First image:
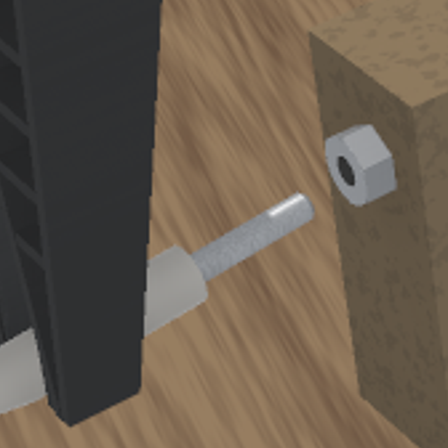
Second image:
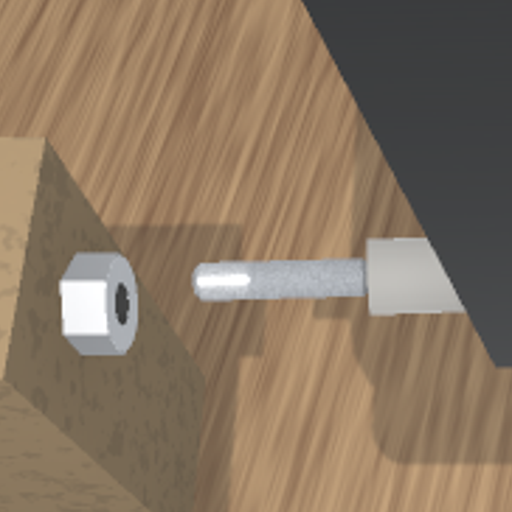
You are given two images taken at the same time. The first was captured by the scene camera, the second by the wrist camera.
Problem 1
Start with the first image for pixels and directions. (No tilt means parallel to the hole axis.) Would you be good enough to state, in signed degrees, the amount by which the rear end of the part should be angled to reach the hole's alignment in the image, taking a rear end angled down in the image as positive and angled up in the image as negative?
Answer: -4.5°

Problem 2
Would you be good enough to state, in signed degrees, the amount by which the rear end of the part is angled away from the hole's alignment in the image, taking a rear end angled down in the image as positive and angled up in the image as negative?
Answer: +4.5°

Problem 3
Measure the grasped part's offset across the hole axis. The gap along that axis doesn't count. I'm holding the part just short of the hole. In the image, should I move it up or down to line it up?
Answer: up

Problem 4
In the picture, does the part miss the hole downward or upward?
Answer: It misses downward in the picture.

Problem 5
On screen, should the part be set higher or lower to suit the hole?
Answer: higher

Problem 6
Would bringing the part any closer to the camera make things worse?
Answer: Yes

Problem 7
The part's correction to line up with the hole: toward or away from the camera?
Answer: Away
